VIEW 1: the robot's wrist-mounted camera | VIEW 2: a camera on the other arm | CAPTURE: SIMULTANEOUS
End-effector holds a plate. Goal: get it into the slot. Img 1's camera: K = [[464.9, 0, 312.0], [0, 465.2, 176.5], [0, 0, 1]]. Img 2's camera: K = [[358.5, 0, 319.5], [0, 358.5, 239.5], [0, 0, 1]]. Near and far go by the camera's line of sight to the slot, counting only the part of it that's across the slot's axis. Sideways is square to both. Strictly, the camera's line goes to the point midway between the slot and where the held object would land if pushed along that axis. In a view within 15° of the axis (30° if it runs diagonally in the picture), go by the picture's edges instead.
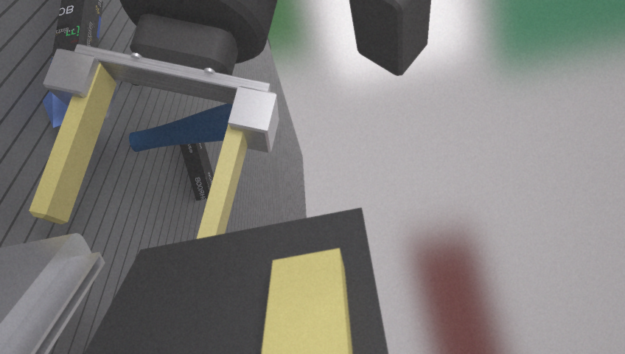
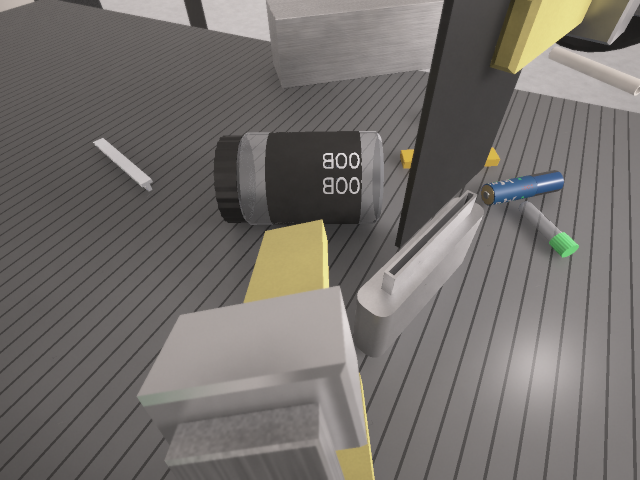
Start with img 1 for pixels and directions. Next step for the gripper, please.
It's lined up and straight, so slide it straight in.
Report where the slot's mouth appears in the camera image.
(58, 324)
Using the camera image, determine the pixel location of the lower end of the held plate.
(106, 315)
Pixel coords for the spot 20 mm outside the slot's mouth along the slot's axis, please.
(120, 313)
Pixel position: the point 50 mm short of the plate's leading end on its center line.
(269, 286)
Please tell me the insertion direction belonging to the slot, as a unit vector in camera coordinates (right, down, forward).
[-0.98, 0.19, 0.10]
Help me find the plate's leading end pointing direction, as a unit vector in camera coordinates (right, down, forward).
[-0.98, 0.19, 0.10]
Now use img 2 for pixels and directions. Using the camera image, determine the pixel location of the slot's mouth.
(435, 229)
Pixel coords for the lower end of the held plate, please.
(443, 202)
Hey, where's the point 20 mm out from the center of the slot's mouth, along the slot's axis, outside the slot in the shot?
(446, 194)
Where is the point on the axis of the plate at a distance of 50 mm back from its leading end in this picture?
(483, 76)
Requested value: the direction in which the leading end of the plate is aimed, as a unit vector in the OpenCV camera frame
[0.03, 0.66, 0.75]
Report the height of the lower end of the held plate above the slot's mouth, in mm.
15.6 mm
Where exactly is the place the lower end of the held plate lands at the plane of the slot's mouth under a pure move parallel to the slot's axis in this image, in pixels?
(435, 229)
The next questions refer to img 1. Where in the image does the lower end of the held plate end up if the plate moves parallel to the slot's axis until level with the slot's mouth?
(58, 324)
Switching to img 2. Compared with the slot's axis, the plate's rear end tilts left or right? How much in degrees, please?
0 degrees
